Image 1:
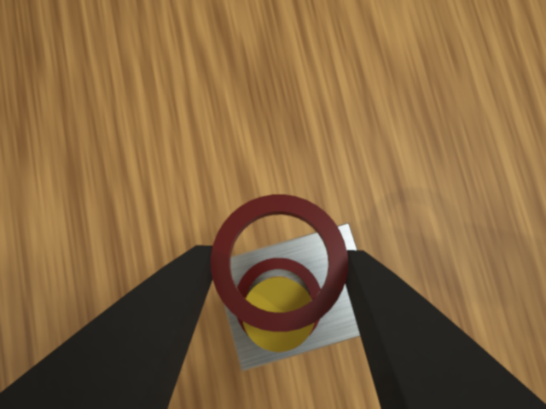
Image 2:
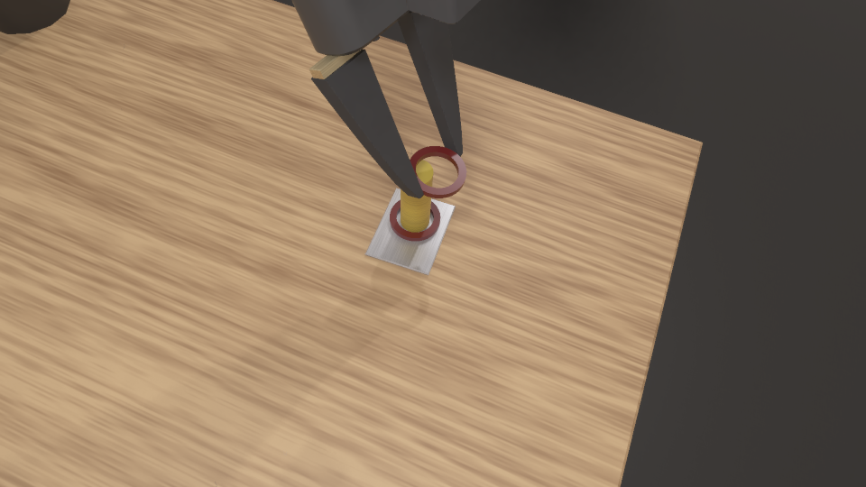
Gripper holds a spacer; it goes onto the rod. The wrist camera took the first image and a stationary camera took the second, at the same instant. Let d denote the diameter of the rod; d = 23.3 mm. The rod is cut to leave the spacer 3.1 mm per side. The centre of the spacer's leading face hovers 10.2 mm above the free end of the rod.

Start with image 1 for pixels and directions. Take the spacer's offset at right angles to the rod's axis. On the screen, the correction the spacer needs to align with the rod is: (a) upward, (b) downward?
(b) downward

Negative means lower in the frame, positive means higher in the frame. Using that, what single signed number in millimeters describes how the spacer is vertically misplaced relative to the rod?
+16.3 mm

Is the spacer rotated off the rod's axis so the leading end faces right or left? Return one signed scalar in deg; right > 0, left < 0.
0

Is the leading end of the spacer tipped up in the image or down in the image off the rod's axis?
Down

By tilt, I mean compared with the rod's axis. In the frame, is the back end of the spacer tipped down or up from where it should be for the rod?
up
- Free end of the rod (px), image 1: [278, 314]
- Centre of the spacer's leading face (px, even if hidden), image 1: [279, 262]
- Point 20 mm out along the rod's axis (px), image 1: [278, 321]
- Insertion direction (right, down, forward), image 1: [0.01, 0.16, 0.99]
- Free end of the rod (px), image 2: [417, 171]
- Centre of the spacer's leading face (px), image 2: [436, 173]
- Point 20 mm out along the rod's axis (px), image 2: [417, 153]
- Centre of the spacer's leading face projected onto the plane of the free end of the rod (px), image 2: [435, 182]
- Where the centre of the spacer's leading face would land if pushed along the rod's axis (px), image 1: [279, 263]
